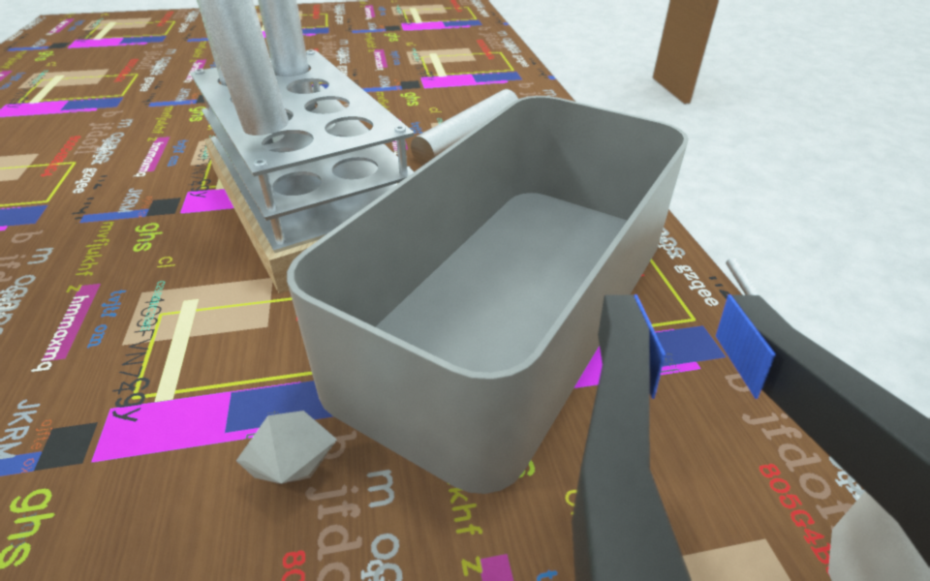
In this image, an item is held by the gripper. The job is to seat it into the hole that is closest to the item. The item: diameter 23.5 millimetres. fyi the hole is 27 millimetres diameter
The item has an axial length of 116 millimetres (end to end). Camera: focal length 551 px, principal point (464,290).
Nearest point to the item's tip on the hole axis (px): (284,124)
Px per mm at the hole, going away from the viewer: 0.8
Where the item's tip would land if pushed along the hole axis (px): (269,140)
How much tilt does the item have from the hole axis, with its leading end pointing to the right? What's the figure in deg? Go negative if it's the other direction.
4
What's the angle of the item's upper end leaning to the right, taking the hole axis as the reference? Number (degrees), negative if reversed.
-4
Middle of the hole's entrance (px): (287,140)
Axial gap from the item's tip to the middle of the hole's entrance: 9 mm
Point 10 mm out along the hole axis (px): (283,122)
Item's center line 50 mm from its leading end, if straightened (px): (240,22)
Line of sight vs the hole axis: 65 degrees
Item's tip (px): (265,125)
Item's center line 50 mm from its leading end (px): (232,23)
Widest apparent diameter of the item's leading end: 46 px
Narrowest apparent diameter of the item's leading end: 18 px
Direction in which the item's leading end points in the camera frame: [0.07, 0.74, 0.67]
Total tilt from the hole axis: 4 degrees
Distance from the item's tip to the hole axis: 10 mm
